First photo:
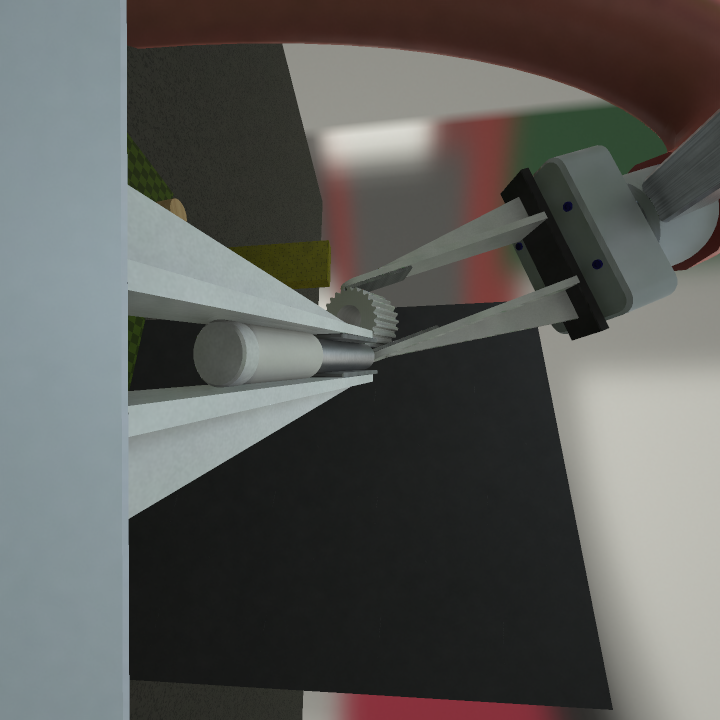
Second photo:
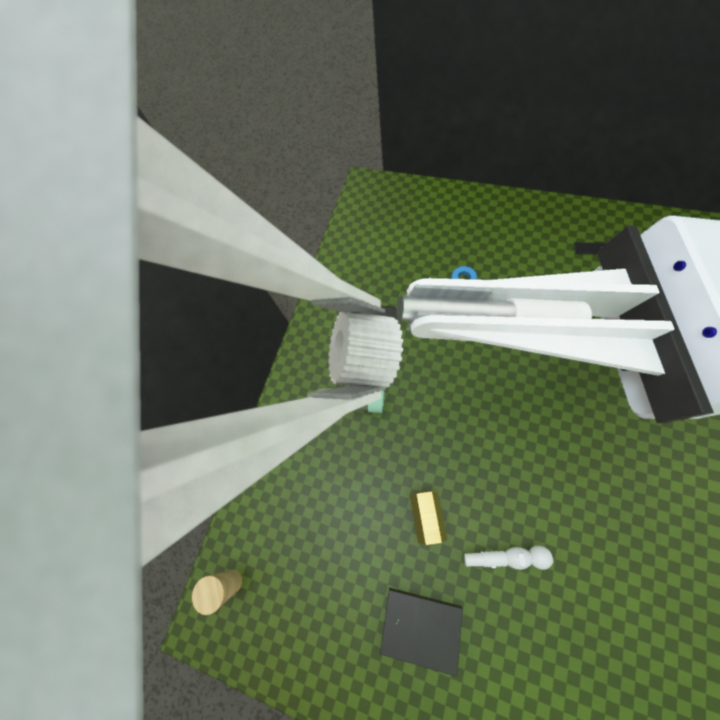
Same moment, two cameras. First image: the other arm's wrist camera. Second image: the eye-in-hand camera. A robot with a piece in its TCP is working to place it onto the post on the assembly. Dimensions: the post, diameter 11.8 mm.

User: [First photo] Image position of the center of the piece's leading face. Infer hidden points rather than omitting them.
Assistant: [348, 319]
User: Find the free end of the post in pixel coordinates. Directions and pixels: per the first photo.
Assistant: [362, 356]
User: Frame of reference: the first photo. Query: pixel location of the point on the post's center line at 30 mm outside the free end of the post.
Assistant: [382, 357]
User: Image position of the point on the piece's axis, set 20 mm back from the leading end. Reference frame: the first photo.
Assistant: [369, 324]
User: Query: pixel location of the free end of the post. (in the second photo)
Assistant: [400, 308]
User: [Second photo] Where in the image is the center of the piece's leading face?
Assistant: [386, 353]
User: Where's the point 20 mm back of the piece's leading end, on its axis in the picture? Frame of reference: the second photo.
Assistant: [344, 347]
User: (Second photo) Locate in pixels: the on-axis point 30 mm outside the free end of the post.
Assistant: [332, 305]
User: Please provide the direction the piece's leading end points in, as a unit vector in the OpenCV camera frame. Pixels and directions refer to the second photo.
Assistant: [0.95, 0.12, 0.31]
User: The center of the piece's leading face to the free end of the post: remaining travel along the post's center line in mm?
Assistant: 5.0 mm
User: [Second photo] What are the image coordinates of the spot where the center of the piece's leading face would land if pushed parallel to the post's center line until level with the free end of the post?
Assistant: [397, 353]
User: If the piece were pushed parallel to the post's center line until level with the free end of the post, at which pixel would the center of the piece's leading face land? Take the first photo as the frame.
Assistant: [343, 318]
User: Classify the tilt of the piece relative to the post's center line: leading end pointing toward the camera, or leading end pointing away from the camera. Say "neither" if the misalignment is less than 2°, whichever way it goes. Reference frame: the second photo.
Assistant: Away
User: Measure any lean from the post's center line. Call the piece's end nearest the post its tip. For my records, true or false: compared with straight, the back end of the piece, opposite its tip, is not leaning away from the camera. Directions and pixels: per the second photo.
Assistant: True
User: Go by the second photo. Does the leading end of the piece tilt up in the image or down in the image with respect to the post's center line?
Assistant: Down
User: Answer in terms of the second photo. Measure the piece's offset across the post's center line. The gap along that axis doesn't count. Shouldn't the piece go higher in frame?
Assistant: Yes
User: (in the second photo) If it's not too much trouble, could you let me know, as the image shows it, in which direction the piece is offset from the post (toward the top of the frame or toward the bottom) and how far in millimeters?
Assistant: Toward the bottom of the frame, 20.0 mm
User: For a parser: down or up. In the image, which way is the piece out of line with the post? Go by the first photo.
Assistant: up
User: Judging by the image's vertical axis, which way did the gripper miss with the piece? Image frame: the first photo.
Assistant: Up
